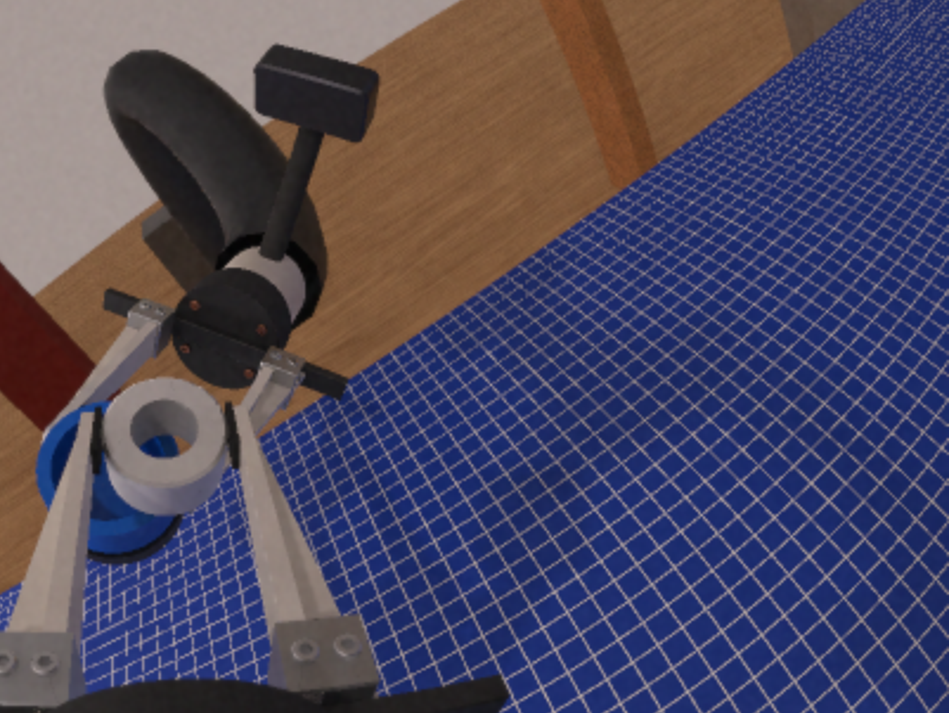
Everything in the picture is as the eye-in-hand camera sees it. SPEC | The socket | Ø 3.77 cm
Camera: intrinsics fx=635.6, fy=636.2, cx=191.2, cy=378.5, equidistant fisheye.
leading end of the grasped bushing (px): [165, 461]
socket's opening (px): [107, 465]
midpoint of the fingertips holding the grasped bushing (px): [163, 416]
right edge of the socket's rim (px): [164, 454]
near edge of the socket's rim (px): [117, 519]
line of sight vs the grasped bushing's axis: 27 degrees
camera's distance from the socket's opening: 20.7 cm
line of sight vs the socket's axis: 24 degrees
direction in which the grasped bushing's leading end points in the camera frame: [-0.01, 0.57, 0.82]
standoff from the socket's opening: 2 mm
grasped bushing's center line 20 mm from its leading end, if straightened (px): [163, 435]
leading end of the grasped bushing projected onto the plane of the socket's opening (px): [166, 463]
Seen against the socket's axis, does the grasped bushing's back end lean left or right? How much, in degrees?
right, 2 degrees
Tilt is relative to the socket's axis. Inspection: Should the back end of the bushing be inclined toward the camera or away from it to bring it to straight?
The back end should be inclined 4° toward the camera.
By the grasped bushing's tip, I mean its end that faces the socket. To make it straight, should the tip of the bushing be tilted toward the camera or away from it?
The tip should be tilted 4° away from the camera.
